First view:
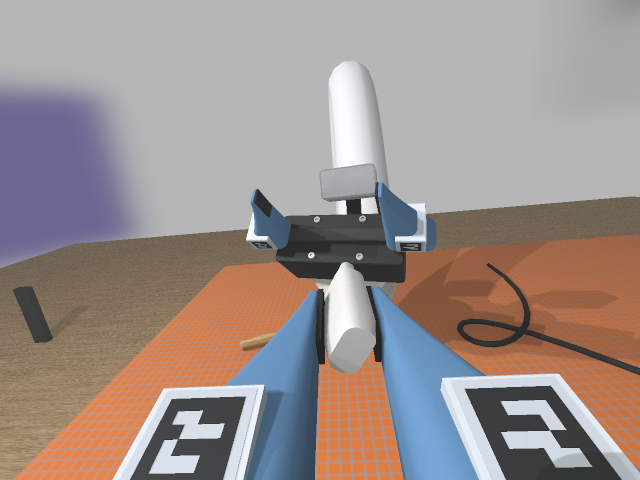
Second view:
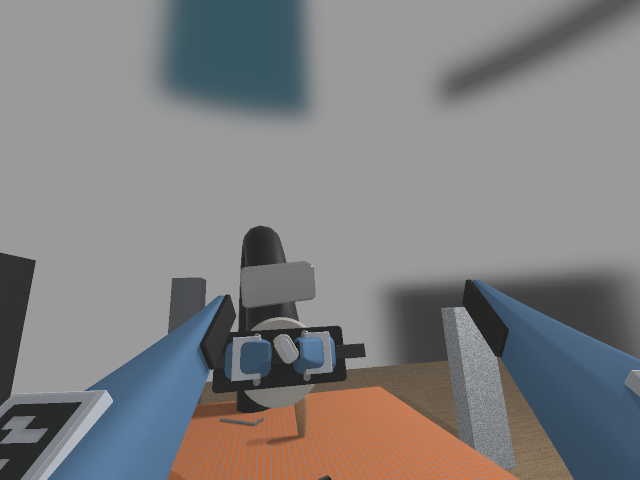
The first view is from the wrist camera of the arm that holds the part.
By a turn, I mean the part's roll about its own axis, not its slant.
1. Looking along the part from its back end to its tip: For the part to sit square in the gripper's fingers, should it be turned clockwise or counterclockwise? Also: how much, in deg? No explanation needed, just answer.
counterclockwise, 30 degrees

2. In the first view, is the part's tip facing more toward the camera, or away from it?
away

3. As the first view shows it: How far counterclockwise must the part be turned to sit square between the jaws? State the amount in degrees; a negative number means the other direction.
30
